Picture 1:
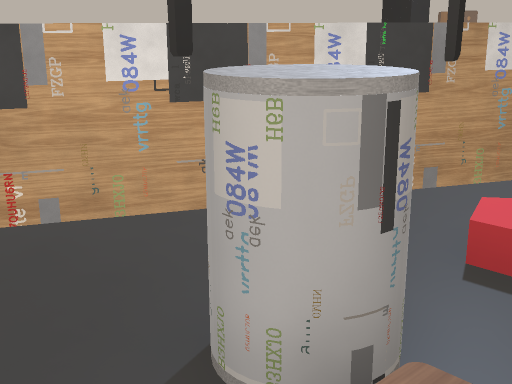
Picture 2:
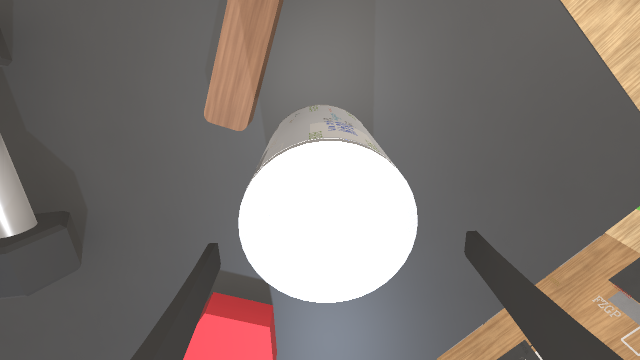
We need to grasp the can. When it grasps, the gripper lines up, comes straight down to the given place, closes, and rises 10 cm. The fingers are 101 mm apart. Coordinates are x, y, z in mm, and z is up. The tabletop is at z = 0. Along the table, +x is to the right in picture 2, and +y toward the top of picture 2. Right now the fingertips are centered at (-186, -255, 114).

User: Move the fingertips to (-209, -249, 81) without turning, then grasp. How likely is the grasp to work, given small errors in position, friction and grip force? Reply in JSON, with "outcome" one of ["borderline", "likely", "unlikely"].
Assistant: {"outcome": "unlikely"}
